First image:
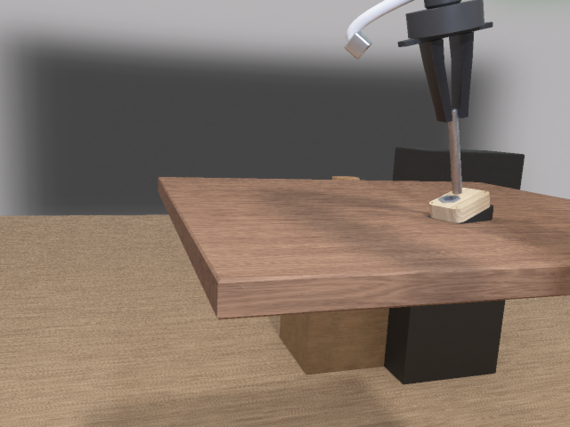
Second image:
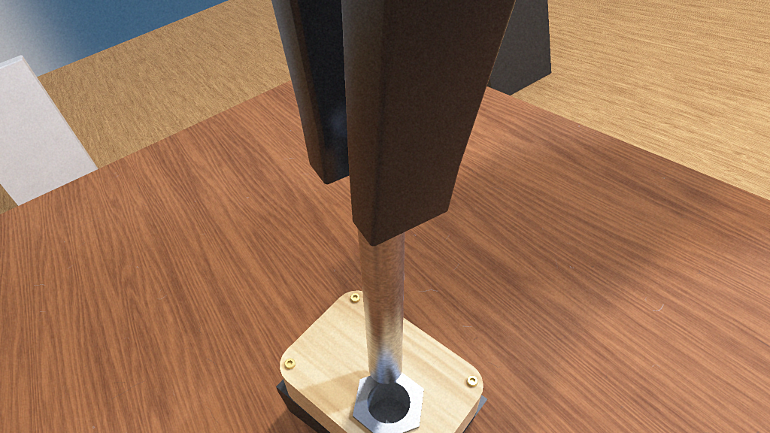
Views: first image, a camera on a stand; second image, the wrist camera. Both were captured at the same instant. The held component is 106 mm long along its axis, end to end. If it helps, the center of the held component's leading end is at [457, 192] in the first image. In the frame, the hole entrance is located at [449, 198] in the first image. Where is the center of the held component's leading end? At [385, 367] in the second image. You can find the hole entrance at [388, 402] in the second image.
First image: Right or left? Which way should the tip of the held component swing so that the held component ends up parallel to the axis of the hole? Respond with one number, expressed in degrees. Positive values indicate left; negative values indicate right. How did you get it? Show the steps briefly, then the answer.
Tip at [457, 192]
50 mm back along its center line: [455, 154]
If it were straight, that would be at [454, 154]
The difference has a component of 0.5 px right
At about 0.85 px/mm, that's 0.5 / 0.85 = 0.6 mm
Its tail end leans asin(0.6 / 50) = 1° that way, so its tip points left
So: -1

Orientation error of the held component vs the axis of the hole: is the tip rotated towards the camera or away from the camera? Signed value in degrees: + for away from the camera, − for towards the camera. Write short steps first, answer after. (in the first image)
If it were straight, the held component would be seen about 70° from end-on
It's seen about 71° from end-on
Its tail end leans 71 - 70 = 1° away from the camera, so its tip points towards the camera
So: -1
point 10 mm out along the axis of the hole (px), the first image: [448, 191]
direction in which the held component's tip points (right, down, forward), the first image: [0.17, 0.93, 0.33]
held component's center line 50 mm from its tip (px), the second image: [383, 290]
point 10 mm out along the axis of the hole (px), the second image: [388, 390]
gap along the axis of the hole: 6.6 mm
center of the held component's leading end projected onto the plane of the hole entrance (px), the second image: [385, 375]
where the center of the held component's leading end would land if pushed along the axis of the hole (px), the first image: [457, 197]

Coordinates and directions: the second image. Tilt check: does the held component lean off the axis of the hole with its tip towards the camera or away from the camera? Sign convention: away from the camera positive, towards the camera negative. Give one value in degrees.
-1

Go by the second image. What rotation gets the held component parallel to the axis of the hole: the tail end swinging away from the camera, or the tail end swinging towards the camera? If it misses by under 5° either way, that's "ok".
ok

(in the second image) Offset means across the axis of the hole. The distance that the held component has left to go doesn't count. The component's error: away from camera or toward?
Away from the camera.

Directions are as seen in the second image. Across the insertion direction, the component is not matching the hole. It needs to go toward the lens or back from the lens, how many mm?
Toward the lens, 10.0 mm.

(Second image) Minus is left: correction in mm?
1.0 mm

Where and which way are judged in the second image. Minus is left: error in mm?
-1.0 mm
